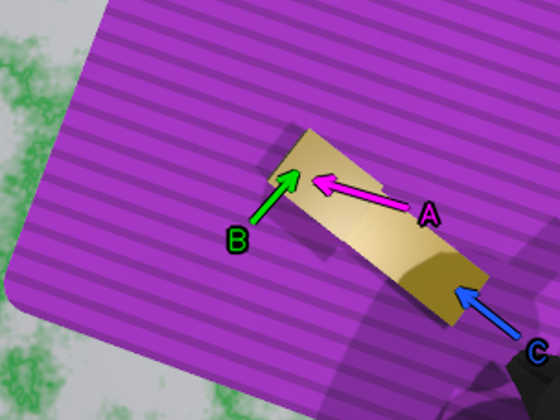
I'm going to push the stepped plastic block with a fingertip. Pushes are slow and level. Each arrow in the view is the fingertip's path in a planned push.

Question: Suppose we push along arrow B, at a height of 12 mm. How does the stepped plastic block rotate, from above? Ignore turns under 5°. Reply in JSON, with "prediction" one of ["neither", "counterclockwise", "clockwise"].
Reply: {"prediction": "clockwise"}
